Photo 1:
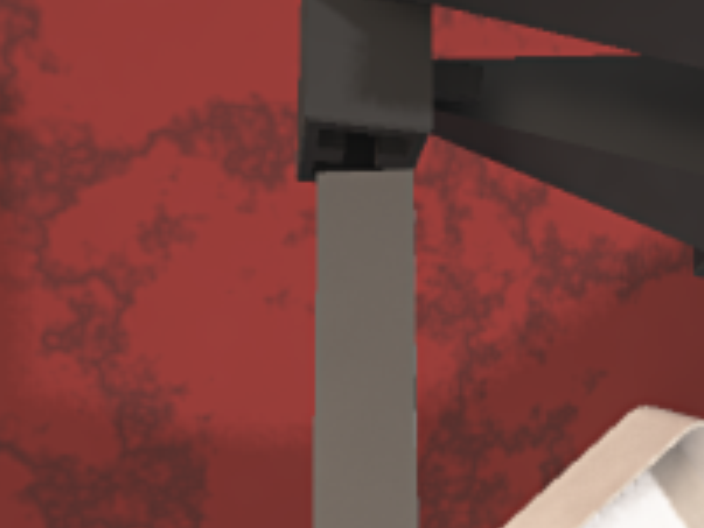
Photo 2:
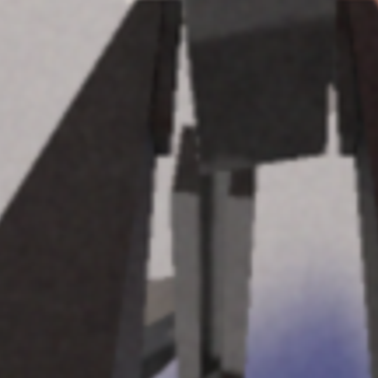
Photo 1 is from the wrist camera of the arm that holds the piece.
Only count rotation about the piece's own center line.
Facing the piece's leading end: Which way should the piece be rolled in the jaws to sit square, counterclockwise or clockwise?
counterclockwise
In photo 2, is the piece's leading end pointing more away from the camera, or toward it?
toward
